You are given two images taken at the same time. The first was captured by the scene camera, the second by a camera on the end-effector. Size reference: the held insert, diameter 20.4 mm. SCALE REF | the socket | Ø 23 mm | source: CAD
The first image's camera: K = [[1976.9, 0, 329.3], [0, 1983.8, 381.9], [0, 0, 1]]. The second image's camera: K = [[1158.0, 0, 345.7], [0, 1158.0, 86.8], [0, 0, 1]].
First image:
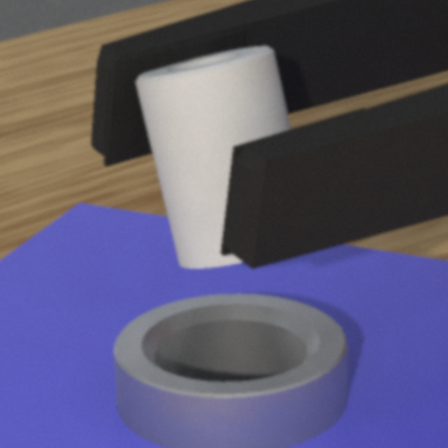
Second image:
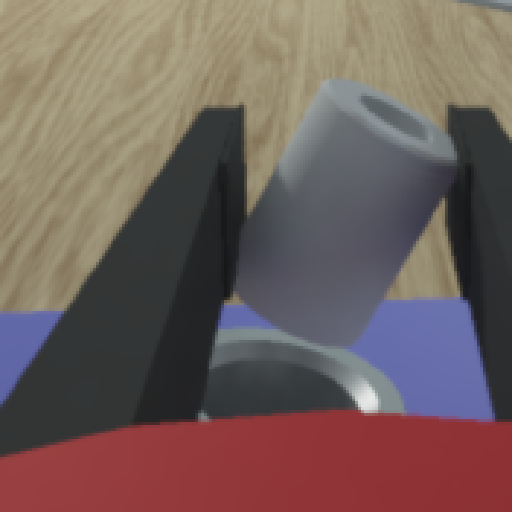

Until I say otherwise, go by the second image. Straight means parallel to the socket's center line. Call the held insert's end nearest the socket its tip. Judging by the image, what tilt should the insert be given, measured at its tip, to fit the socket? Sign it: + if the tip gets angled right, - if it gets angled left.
17°
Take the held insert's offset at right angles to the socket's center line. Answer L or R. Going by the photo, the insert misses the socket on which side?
L
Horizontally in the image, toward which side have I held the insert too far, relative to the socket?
The left.
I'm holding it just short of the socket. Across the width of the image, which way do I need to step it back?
To the right.
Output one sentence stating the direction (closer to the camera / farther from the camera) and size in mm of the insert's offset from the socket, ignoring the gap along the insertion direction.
The insert is 2.6 mm closer to the camera.
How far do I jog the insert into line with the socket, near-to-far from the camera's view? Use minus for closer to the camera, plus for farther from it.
+2.6 mm
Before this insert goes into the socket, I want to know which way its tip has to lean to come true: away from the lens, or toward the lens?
Away from the lens
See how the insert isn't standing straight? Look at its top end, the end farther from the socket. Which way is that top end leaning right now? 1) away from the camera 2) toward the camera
1
